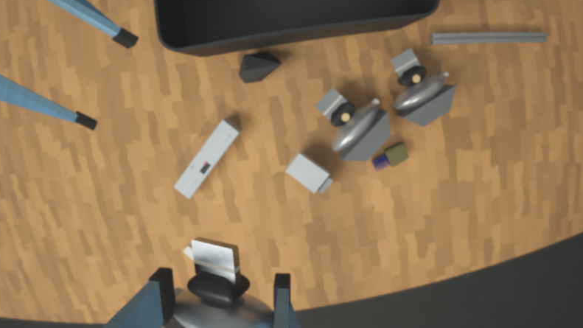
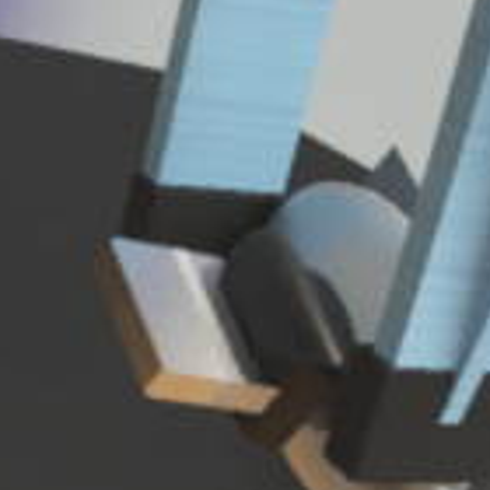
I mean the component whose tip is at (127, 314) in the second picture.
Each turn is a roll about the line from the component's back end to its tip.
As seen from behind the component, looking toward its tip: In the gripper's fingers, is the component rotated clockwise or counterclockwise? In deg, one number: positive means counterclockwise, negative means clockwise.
24
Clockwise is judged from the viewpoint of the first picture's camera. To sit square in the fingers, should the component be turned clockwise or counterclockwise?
Counterclockwise
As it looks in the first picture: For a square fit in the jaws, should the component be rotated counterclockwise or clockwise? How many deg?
Counterclockwise, 24°
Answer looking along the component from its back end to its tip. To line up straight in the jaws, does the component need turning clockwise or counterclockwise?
Clockwise
